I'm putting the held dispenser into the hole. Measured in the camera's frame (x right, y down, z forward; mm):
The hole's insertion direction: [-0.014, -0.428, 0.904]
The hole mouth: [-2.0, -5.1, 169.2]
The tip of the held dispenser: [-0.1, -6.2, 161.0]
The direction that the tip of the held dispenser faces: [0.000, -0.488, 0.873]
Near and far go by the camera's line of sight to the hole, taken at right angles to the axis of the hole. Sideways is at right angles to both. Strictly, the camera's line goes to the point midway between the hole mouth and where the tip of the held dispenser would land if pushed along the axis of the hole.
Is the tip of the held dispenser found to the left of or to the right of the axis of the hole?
Right
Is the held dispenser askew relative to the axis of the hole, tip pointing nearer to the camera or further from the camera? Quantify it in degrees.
Nearer, 4°
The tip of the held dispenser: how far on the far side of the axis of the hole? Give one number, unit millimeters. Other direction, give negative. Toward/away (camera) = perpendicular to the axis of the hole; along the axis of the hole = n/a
-4.5
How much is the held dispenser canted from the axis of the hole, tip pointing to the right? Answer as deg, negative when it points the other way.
1
